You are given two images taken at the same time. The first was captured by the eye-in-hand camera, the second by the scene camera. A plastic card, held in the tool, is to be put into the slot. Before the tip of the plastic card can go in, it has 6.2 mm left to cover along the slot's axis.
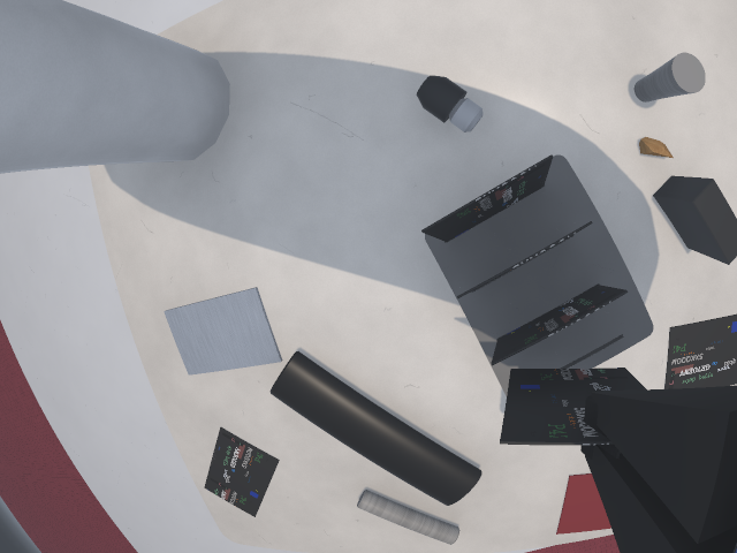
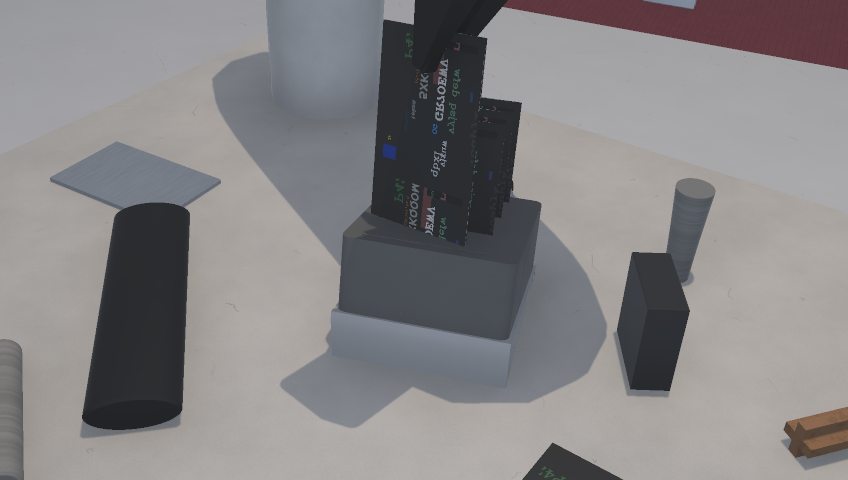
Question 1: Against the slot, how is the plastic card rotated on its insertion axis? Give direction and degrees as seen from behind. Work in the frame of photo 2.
Clockwise 27°
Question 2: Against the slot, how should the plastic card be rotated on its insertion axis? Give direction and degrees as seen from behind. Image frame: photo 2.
Anticlockwise 27°
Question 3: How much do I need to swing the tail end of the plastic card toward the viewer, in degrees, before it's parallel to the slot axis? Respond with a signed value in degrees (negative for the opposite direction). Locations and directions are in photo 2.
1
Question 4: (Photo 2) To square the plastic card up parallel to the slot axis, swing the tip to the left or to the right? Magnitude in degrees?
0 degrees
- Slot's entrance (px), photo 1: (572, 363)
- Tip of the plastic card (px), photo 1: (568, 369)
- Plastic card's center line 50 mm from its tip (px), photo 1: (583, 402)
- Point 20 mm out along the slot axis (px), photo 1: (578, 373)
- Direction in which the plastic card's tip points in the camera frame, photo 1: [0.36, -0.01, 0.93]
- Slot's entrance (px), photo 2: (422, 243)
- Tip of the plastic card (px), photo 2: (416, 229)
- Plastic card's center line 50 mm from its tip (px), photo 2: (425, 116)
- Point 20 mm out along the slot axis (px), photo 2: (426, 200)
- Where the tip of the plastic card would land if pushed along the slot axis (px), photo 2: (415, 242)
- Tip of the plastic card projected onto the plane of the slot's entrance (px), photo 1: (567, 366)
